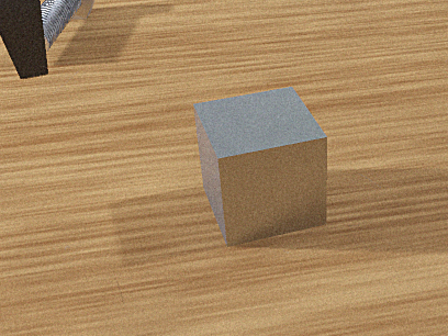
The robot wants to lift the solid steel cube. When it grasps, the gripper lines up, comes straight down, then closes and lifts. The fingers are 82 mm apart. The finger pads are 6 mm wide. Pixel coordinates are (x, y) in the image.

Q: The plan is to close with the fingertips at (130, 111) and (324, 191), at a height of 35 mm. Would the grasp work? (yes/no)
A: no
